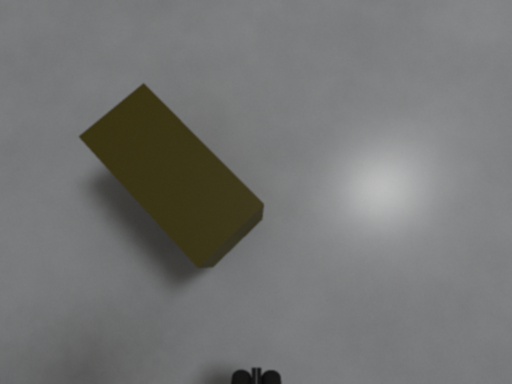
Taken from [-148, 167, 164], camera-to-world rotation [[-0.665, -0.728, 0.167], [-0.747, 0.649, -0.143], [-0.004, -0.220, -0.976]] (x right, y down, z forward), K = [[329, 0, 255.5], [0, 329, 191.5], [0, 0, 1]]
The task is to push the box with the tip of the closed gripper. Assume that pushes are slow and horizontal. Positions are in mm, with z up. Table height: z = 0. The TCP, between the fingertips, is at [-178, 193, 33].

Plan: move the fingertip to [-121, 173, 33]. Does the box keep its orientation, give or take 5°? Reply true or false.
true

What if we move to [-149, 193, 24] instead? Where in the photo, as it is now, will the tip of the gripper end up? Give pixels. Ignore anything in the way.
[208, 311]

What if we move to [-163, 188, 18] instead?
[242, 327]
